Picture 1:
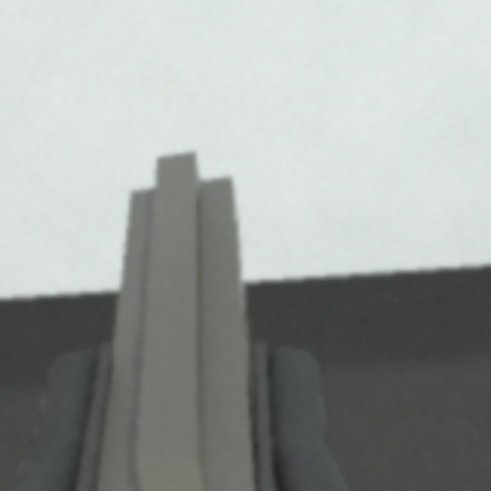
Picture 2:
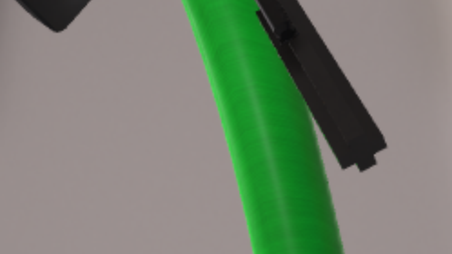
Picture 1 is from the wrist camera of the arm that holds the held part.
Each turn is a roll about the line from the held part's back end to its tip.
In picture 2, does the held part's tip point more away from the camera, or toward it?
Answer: toward
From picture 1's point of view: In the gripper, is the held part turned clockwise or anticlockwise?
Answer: anticlockwise
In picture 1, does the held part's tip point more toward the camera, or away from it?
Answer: away
